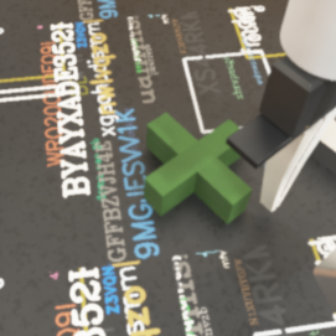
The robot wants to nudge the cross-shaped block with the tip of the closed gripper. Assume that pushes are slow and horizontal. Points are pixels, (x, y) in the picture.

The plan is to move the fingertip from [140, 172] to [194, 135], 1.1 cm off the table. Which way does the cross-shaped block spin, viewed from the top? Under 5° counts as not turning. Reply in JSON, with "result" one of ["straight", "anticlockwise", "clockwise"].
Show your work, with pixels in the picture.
In the picture, it goes mostly right.
The center of mass is at [195, 166].
The push's line passes above the center of mass.
Pushing right, above the center of mass, turns it clockwise.
Answer: {"result": "clockwise"}
